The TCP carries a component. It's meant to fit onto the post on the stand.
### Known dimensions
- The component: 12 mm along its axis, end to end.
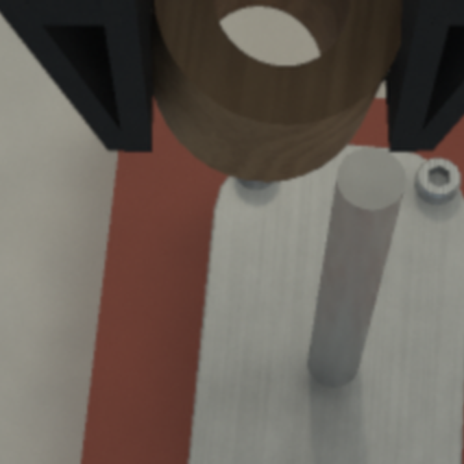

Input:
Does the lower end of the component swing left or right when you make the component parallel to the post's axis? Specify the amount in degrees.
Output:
right, 7 degrees
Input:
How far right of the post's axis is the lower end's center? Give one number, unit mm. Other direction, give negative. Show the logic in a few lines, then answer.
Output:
Lower end at (261, 69), post at (371, 178)
Gap along the axis ≈ 17.5 mm
Pushed straight on, it lands at (256, 188)
Its miss has a component of 113.2 px left
Scale that way ≈ 9.74 px/mm
Offset = 113.2 / 9.74 = 11.6 mm
=> -11.6
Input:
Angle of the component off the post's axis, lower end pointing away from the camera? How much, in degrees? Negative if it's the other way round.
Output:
13
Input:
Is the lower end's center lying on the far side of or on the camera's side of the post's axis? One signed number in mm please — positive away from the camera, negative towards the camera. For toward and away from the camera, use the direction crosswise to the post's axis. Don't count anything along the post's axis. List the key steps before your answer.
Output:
Lower end at (261, 69), post at (371, 178)
Gap along the axis ≈ 17.5 mm
Pushed straight on, it lands at (256, 188)
Its miss has a component of 24.3 px towards the camera
Scale that way ≈ 8.67 px/mm
Offset = 24.3 / 8.67 = 2.8 mm
=> -2.8
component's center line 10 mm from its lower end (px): (277, 10)
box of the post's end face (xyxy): [336, 147, 406, 209]
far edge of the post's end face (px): (374, 148)
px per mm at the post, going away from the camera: 8.6
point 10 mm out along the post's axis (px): (384, 114)
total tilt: 15 degrees
